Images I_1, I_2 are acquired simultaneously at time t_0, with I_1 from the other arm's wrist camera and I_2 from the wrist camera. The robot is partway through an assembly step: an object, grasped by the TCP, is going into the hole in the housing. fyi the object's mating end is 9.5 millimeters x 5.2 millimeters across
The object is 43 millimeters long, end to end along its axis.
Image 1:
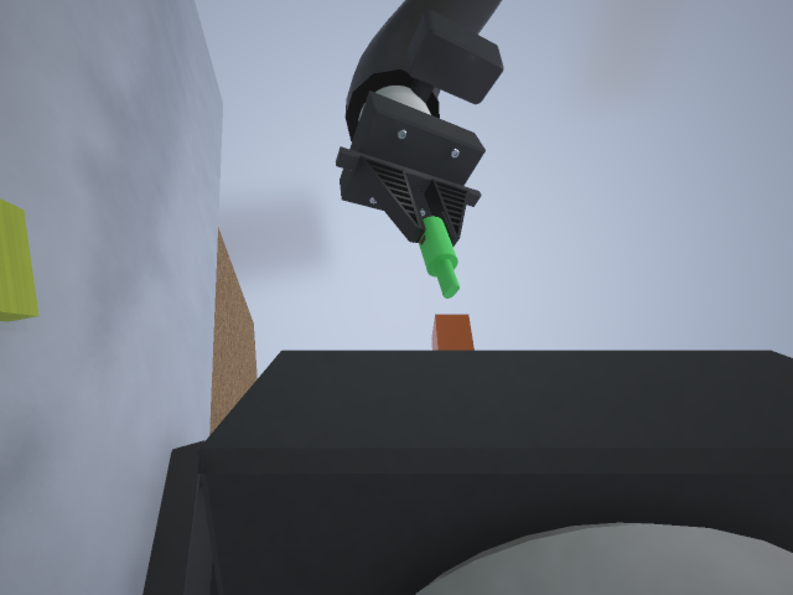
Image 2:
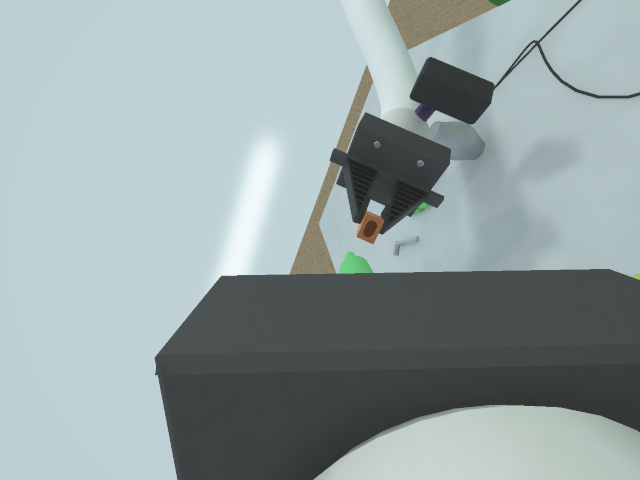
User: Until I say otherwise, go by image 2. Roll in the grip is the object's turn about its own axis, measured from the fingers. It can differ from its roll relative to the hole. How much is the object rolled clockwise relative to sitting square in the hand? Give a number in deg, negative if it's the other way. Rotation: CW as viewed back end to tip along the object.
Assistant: -3
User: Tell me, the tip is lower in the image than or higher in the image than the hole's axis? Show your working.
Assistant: Tip at x=350, y=260, hole at x=370, y=229
Gap along the axis ≈ 29.2 mm
Pushed straight in, it lands at x=351, y=247
Its miss has a component of 18.9 px toward the bottom of the picture
Scale that way ≈ 1.6 px/mm
Offset = 18.9 / 1.6 = 11.8 mm
Answer: Lower
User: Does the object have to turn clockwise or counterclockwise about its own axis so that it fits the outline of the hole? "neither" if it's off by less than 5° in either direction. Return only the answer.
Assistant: Clockwise
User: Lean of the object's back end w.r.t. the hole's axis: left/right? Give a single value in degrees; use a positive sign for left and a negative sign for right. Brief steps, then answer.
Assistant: Tip at x=350, y=260
10 mm back along its center line: x=352, y=266
If it were straight, that would be at x=349, y=265
The difference has a component of 3.1 px right
At about 2.07 px/mm, that's 3.1 / 2.07 = 1.5 mm
Its back end leans asin(1.5 / 10) = 9° that way, so its tip points left
Answer: -9
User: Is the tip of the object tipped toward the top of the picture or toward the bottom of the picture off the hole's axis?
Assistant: Up
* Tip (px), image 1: x=451, y=292
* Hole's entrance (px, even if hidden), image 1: x=449, y=327
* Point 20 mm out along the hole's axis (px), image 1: x=444, y=284
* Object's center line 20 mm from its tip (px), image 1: x=440, y=260
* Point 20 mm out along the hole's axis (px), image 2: x=371, y=235
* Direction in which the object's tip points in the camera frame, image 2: [-0.02, -0.26, 0.97]
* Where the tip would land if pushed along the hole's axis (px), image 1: x=459, y=349
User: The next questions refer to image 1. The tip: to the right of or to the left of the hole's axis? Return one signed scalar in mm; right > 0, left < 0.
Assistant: 2.6
